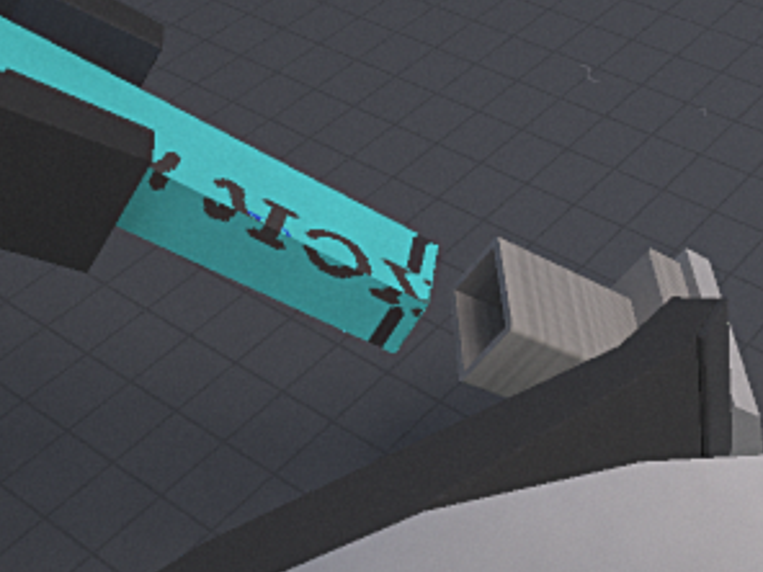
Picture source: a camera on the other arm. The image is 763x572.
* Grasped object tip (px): [418, 298]
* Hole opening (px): [479, 307]
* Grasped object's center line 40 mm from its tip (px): [174, 178]
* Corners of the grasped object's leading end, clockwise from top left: [439, 245], [428, 304], [395, 354], [408, 292]
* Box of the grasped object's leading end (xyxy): [395, 245, 439, 354]
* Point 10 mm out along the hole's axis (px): [428, 286]
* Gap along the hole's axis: 11 mm
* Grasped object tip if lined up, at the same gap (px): [423, 284]
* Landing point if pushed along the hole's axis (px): [474, 320]
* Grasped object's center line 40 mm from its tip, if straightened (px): [171, 198]
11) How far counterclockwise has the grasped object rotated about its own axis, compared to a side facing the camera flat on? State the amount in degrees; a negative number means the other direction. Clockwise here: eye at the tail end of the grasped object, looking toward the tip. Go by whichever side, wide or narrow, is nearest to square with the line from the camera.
-31
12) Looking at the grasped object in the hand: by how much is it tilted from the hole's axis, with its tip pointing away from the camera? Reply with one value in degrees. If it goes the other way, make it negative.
-13
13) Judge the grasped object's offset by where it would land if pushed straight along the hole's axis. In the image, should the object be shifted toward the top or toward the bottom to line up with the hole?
Toward the top
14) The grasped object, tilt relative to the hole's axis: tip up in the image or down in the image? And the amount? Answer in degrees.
Down, 4°
